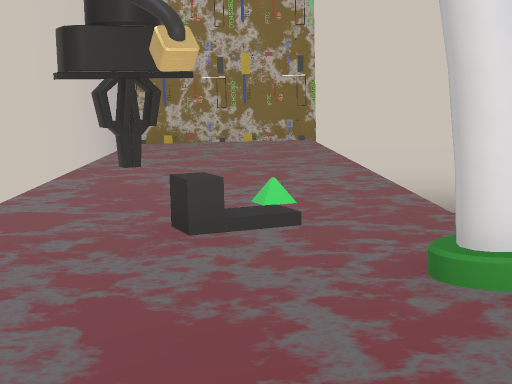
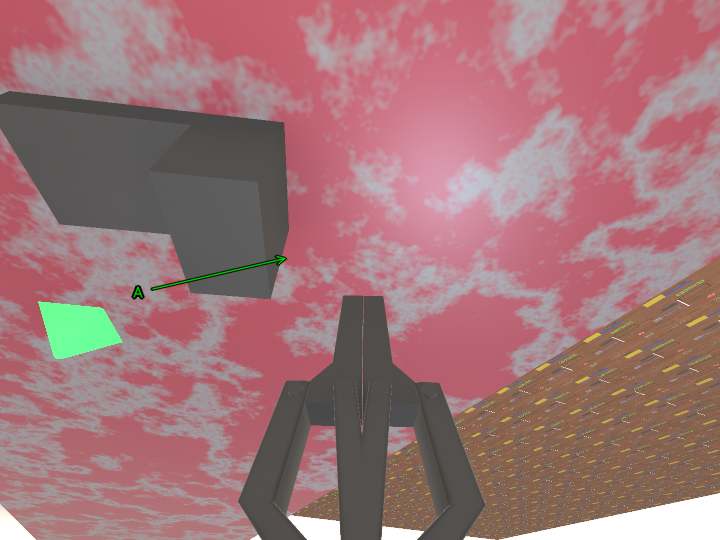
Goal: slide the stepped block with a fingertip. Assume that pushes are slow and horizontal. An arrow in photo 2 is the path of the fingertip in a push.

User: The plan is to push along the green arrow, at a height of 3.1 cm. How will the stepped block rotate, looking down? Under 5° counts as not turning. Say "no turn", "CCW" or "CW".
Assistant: CCW
